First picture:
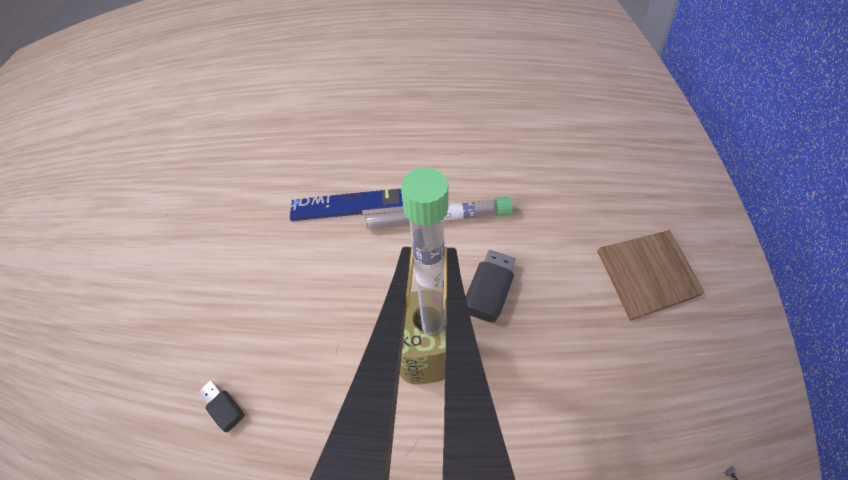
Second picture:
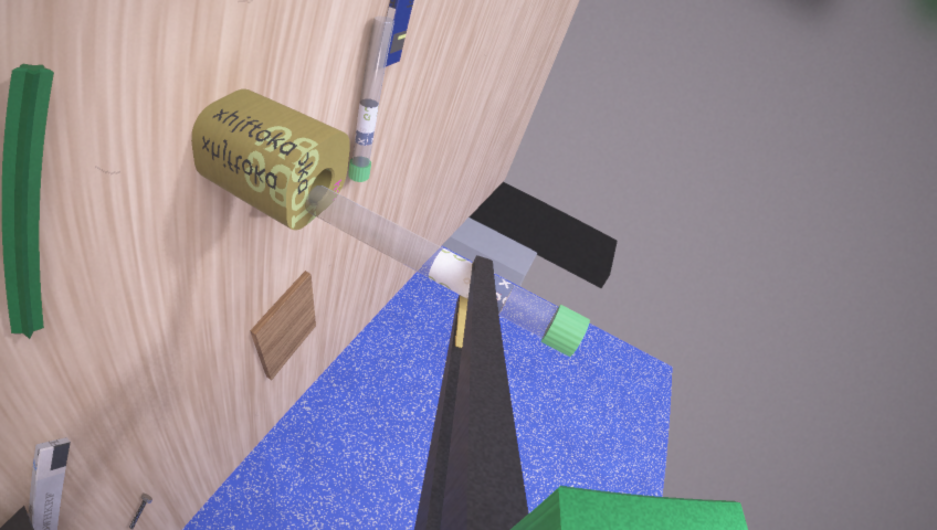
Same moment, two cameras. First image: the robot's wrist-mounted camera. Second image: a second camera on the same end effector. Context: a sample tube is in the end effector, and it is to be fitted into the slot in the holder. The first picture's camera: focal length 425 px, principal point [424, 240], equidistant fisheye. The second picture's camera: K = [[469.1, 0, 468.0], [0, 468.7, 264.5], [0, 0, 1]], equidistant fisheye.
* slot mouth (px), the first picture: [427, 318]
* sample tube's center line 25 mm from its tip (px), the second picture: [368, 227]
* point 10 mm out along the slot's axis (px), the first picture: [427, 309]
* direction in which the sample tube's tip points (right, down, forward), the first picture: [0.04, 0.56, 0.83]
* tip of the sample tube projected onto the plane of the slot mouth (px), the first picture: [433, 326]
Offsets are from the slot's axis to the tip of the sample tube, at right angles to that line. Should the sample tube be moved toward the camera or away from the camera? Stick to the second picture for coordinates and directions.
away from the camera
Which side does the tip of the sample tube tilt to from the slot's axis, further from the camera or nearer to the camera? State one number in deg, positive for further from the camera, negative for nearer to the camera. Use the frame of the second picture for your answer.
1
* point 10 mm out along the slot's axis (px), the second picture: [343, 198]
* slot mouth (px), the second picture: [321, 186]
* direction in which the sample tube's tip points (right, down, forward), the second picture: [-0.88, -0.46, 0.14]
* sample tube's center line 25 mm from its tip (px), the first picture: [431, 305]
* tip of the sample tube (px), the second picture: [313, 198]
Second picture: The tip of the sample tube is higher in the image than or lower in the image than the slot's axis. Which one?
lower
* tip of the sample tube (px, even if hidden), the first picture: [433, 326]
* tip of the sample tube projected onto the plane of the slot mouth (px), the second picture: [313, 197]
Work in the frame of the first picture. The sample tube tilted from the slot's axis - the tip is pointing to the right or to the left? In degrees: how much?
1° right
